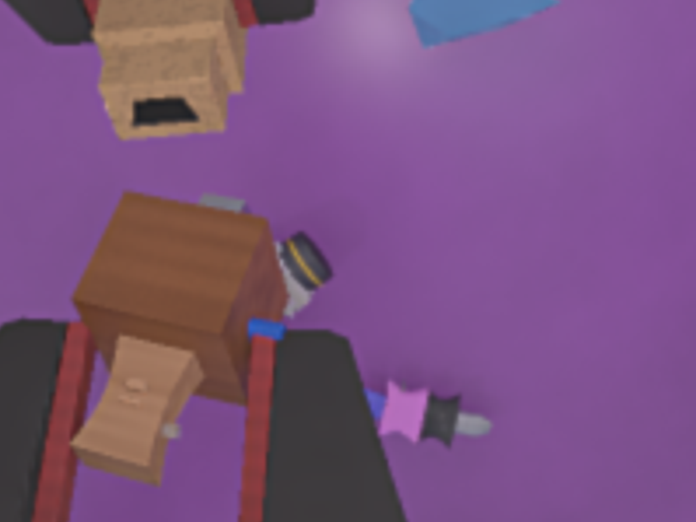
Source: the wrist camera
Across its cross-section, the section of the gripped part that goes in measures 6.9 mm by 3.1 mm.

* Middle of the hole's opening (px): (162, 111)
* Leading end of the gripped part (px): (226, 204)
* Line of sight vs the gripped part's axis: 58°
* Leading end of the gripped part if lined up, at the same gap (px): (151, 192)
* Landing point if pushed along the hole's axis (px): (232, 123)
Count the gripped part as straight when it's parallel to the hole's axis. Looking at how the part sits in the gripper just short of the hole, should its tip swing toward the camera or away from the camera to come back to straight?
Its tip should swing 6° away from the camera.
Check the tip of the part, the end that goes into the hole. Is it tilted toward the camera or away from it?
Toward the camera
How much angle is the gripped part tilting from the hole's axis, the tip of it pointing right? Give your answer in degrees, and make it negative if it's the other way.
16
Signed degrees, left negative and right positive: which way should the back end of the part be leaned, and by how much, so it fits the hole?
+16°
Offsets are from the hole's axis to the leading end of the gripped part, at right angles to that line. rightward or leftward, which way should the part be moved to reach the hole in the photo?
leftward
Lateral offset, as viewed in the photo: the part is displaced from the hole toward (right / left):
Right
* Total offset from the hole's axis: 8.6 mm
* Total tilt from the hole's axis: 17°
